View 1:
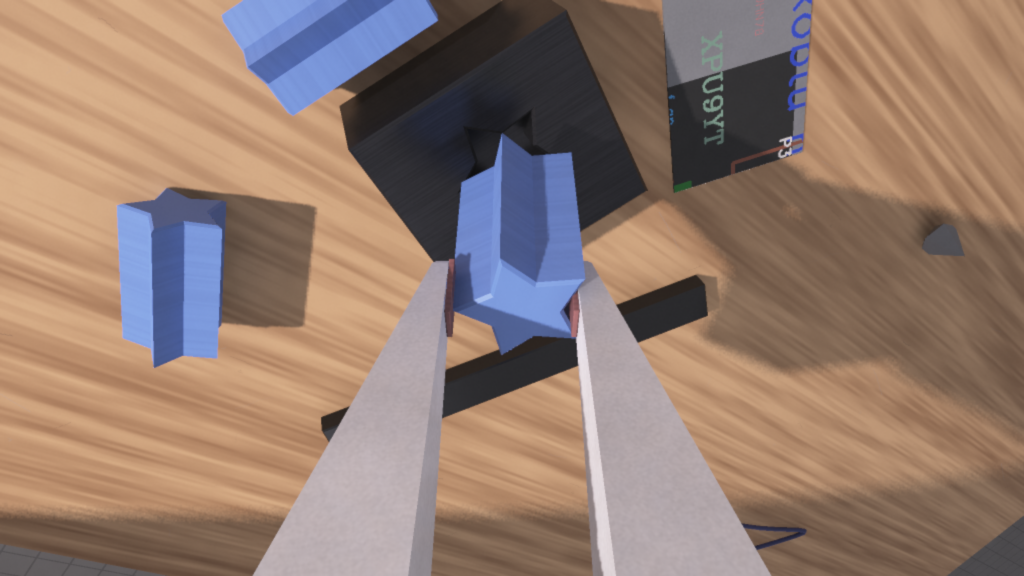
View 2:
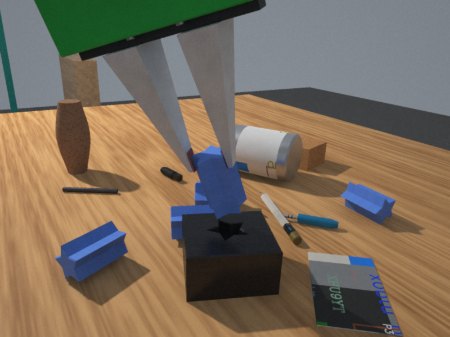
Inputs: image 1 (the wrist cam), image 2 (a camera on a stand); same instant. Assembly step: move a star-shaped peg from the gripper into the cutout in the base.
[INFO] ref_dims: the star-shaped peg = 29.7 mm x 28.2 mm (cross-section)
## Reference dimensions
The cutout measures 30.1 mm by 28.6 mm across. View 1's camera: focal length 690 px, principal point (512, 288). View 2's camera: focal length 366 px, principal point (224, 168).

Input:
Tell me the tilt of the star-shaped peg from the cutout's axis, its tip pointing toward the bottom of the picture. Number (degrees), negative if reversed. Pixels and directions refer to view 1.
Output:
-10
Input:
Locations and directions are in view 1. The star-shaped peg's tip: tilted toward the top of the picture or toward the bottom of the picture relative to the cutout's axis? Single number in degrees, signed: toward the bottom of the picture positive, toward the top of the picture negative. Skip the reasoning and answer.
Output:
-10
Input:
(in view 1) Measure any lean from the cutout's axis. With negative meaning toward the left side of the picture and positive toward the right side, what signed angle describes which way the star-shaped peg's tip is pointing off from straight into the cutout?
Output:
+15°
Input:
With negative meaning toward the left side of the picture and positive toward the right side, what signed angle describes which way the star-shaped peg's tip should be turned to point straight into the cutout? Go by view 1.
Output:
-15°
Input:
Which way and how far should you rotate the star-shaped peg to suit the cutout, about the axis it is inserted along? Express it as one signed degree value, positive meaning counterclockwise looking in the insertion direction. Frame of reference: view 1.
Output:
+27°
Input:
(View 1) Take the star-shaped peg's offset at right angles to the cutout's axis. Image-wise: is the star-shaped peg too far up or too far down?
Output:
Too far up
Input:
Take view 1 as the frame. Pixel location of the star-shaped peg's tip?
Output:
(521, 180)
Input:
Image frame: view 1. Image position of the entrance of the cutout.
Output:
(508, 162)
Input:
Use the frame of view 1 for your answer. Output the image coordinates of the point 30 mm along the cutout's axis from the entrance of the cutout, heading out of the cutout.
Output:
(539, 209)
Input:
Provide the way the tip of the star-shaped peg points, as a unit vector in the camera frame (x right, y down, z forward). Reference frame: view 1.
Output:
[0.00, -0.70, 0.72]
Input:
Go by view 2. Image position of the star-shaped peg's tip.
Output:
(228, 207)
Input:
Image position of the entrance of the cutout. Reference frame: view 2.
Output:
(228, 228)
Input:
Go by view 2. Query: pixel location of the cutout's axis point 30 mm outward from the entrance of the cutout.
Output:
(229, 193)
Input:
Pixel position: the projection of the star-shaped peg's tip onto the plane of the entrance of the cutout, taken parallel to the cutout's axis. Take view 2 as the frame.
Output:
(228, 227)
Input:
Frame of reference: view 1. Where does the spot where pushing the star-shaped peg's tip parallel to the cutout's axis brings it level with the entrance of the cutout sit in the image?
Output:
(504, 156)
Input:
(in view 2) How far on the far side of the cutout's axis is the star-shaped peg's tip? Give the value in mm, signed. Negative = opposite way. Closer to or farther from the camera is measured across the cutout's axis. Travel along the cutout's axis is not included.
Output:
2
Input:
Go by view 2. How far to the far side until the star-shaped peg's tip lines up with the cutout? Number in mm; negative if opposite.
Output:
-2
